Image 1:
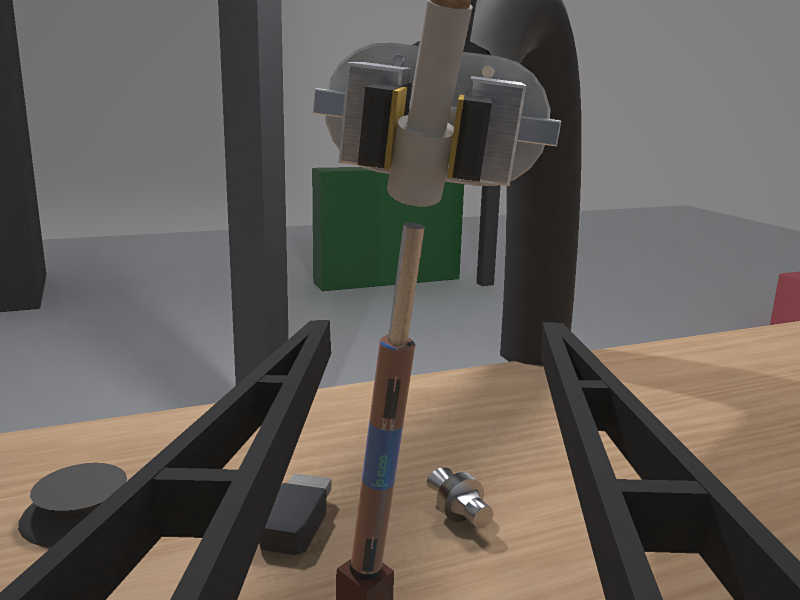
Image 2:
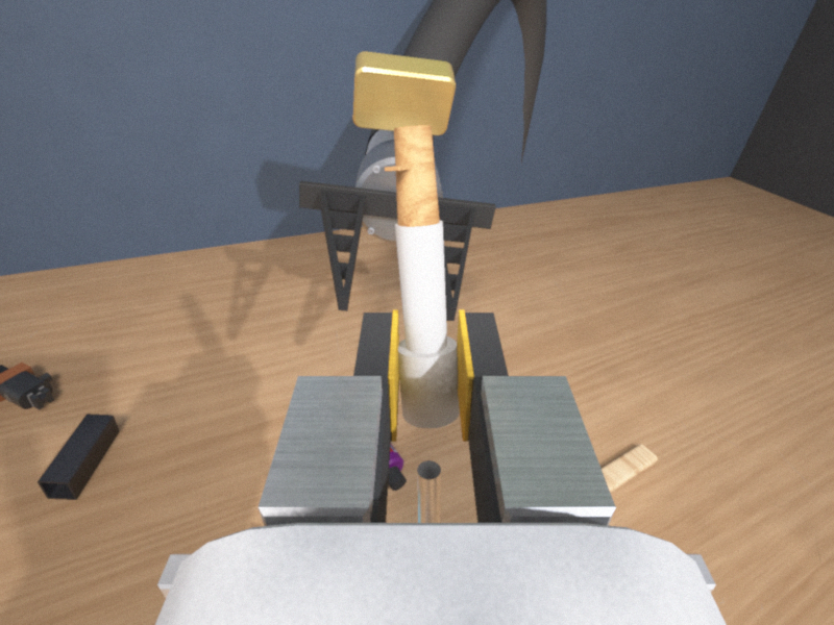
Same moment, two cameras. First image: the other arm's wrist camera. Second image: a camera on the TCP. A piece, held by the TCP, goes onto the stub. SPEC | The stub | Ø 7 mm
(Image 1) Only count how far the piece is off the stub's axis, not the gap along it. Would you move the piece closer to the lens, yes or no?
No
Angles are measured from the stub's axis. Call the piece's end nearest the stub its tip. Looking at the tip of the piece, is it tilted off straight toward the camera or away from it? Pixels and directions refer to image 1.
Away
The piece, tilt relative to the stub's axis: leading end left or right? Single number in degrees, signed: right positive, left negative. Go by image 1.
-2.4
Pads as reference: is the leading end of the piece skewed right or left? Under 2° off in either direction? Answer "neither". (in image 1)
Left
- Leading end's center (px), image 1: (414, 193)
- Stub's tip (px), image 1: (414, 225)
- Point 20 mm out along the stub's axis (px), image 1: (422, 165)
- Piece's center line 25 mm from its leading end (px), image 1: (428, 116)
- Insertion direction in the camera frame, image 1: [-0.13, 0.92, 0.38]
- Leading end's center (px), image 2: (431, 413)
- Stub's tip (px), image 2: (429, 469)
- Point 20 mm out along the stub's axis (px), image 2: (429, 420)
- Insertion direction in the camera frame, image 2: [0.01, 0.85, 0.52]
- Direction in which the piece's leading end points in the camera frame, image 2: [0.07, 0.94, 0.33]
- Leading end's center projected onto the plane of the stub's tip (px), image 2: (431, 444)
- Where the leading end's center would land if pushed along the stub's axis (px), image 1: (408, 233)
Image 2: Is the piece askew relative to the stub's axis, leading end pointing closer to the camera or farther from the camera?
Closer
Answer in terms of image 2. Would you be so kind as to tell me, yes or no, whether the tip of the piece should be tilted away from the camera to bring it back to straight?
Yes
